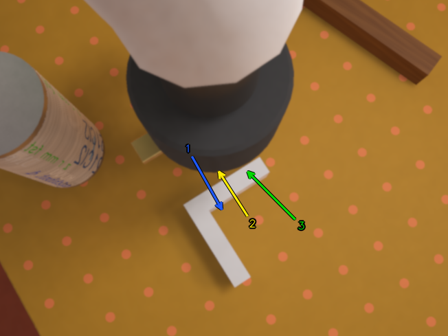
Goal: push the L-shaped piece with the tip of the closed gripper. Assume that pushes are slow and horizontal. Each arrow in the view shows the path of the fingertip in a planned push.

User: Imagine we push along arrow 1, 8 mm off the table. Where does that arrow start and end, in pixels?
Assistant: From (192, 157) to (221, 208)

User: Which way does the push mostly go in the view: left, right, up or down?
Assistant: down

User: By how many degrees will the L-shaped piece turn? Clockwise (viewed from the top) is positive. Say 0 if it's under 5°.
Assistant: 0
